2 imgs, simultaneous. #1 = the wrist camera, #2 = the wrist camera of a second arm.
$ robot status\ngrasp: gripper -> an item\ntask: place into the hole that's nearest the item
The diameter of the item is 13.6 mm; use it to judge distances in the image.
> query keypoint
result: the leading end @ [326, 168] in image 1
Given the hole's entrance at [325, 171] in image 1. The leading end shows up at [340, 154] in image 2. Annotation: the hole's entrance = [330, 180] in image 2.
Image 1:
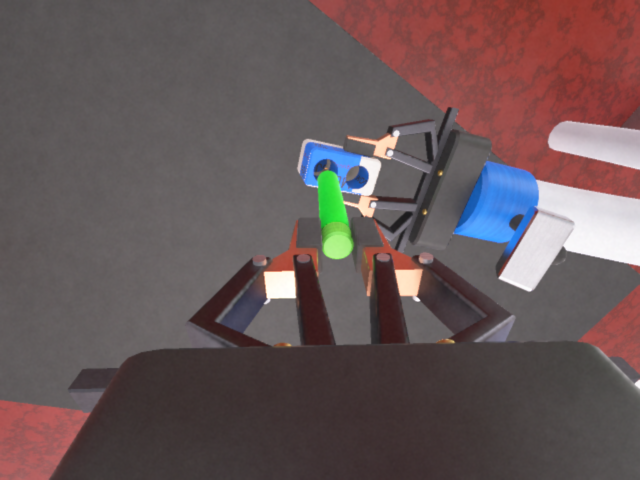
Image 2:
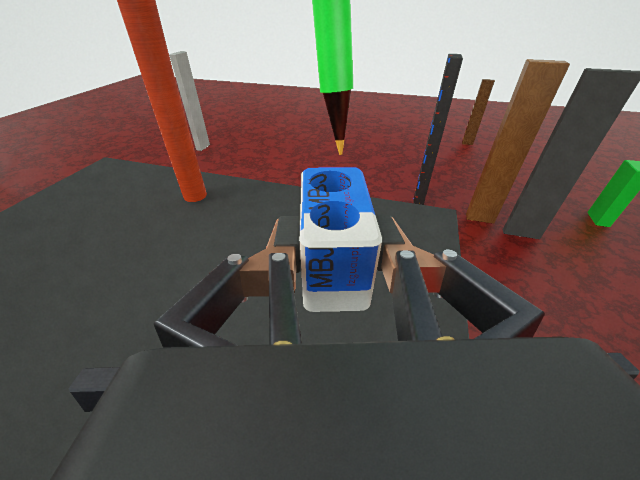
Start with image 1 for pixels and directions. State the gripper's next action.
Tilt the item's tail end 11 degrees right and 3 degrees up in the image, pivoting on its leading end. Shift the item 0.003 m right and 0.005 m down in the image. Then guide it straight in.
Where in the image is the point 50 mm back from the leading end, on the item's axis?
[329, 194]
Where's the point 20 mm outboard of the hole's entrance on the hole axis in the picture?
[332, 178]
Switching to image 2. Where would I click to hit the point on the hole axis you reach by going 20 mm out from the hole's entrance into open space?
[332, 138]
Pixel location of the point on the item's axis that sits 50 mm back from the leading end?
[332, 15]
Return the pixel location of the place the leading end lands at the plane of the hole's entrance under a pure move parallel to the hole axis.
[339, 176]
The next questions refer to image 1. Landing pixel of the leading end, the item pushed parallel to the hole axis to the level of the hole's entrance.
[322, 165]
